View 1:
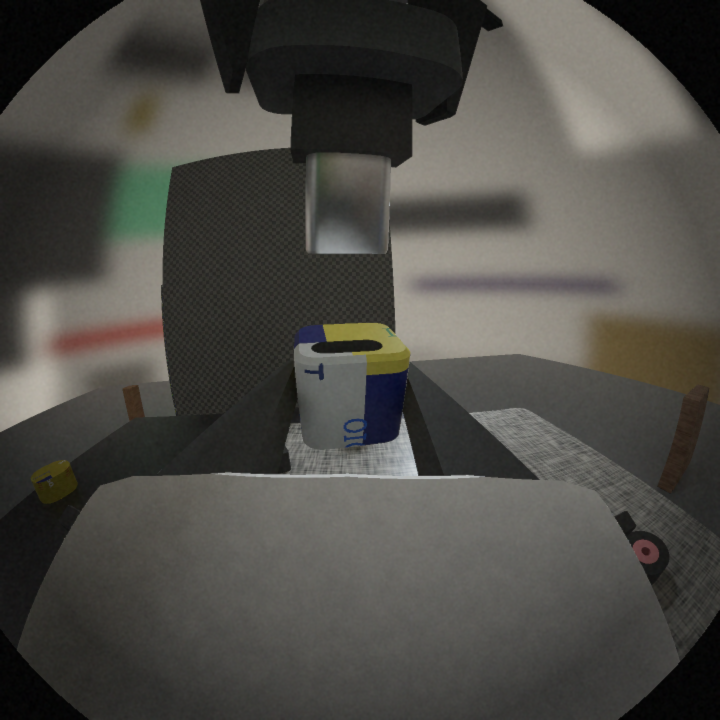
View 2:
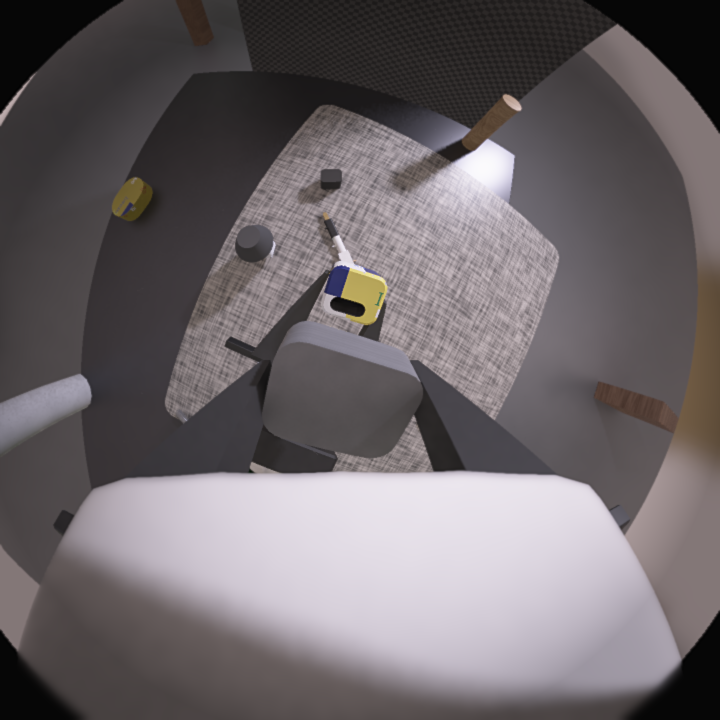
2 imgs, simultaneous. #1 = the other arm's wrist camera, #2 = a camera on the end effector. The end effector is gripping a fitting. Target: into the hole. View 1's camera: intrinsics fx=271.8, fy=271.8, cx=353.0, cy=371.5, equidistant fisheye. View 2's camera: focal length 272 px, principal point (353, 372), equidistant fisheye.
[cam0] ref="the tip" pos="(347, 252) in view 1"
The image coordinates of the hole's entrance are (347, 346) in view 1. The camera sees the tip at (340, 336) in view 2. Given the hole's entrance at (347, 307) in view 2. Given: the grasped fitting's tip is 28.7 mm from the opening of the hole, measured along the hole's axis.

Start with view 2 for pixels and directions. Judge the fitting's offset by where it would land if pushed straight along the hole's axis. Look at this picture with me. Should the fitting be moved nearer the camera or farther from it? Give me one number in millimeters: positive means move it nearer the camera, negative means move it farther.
+8 mm
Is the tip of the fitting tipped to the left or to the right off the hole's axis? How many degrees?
0 degrees
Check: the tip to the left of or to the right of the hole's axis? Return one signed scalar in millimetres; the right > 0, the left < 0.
-5
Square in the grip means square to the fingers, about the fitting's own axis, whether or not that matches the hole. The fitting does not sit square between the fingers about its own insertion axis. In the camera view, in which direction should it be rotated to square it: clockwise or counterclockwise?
Counterclockwise
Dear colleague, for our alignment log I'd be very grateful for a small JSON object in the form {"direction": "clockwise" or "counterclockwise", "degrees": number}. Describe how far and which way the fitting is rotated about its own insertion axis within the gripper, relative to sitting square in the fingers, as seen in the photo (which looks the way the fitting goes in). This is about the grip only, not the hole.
{"direction": "clockwise", "degrees": 18}
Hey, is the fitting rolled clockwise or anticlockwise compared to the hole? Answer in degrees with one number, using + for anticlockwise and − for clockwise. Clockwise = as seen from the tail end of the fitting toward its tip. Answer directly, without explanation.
-2
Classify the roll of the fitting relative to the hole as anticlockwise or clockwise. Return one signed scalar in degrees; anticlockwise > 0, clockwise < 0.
-2
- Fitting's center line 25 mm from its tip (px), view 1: (349, 154)
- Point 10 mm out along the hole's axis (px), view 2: (348, 311)
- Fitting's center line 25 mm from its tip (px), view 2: (340, 356)
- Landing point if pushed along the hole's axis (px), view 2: (340, 319)
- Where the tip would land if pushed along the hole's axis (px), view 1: (345, 359)
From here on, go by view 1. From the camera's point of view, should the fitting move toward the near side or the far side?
Toward the far side.
